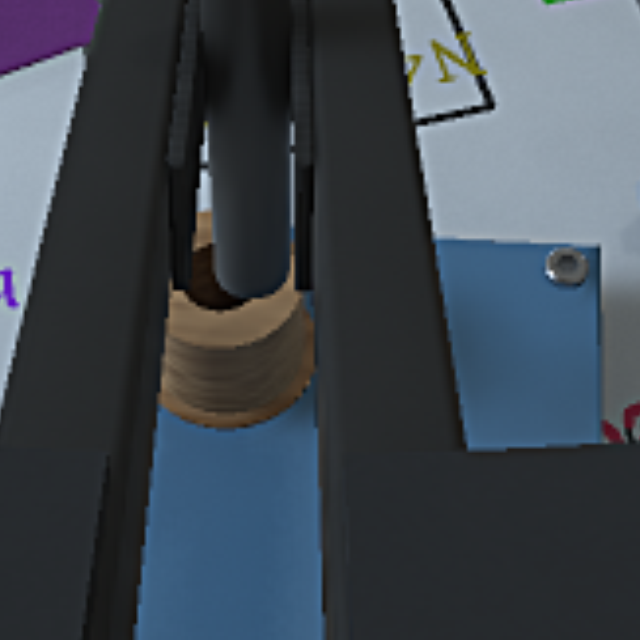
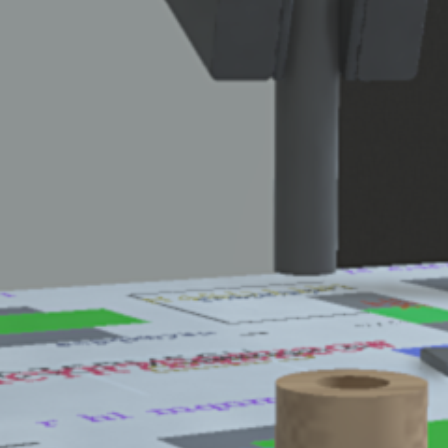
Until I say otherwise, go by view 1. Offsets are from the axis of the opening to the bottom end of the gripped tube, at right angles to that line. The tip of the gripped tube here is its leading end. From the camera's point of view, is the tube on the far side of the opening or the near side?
The near side
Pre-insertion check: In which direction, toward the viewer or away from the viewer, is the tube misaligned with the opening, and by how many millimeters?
Toward the viewer, 9 mm
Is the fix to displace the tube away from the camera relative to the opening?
Yes
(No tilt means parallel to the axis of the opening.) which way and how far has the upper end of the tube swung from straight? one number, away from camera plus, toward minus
+2°
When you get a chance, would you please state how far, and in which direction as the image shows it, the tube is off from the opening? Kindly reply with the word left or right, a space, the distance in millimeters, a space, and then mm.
right 4 mm
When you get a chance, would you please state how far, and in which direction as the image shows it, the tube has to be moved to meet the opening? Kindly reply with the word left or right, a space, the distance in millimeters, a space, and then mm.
left 4 mm
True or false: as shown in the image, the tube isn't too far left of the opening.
True
